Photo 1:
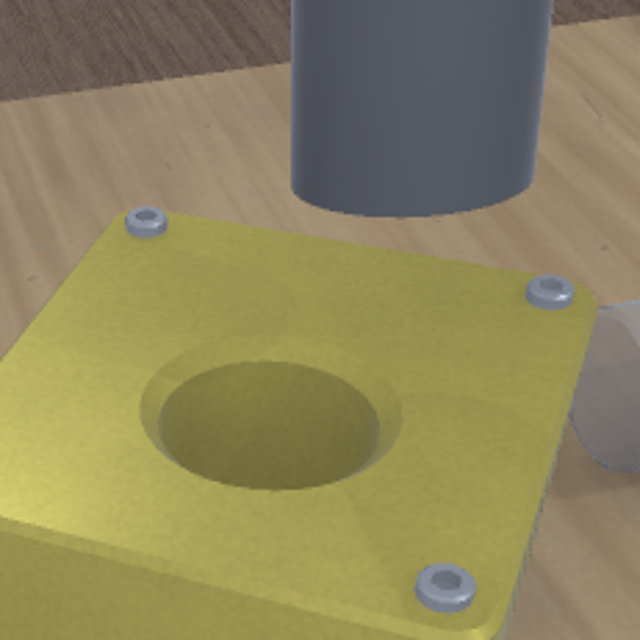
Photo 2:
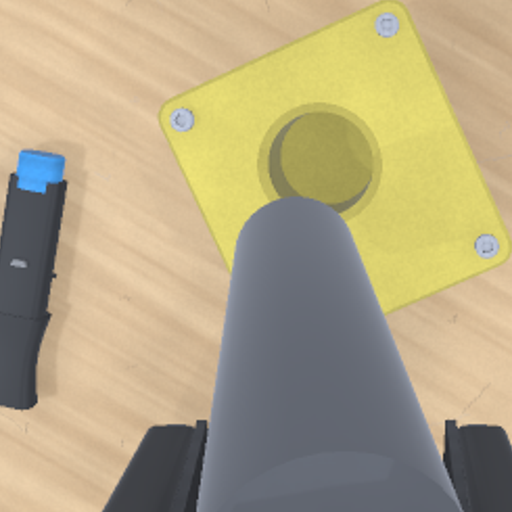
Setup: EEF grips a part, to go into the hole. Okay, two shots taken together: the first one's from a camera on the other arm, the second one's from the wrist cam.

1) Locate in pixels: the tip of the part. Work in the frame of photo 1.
[409, 177]

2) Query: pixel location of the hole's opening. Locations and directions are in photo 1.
[269, 407]

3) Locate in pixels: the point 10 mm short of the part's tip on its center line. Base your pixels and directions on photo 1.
[416, 68]

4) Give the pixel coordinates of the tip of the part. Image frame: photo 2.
[295, 255]

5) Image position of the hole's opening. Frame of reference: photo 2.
[319, 165]

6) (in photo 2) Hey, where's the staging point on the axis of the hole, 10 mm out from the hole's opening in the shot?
[314, 170]

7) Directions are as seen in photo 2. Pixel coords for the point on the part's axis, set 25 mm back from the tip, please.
[300, 302]

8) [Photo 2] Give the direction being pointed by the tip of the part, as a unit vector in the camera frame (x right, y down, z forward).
[-0.13, -0.15, 0.98]

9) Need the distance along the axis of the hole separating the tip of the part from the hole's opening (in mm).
20

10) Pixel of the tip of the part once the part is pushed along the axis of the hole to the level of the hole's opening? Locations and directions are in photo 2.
[308, 234]

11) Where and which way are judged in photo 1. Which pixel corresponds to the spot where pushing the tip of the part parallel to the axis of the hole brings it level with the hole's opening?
[382, 358]

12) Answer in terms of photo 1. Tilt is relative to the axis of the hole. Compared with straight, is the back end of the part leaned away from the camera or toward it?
Away from the camera

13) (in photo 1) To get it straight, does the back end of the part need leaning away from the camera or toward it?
Toward the camera

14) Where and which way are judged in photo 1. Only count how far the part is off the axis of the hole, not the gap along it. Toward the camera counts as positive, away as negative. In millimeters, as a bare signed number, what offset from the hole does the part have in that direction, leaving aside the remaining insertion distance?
-11

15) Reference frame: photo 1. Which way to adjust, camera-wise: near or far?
Near.

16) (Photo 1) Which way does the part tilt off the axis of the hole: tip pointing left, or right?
Right

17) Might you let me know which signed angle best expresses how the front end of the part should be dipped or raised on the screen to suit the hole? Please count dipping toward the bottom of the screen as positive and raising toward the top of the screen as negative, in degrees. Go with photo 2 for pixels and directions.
+4°

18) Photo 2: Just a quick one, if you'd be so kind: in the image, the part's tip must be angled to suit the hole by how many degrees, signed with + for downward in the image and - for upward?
+4°
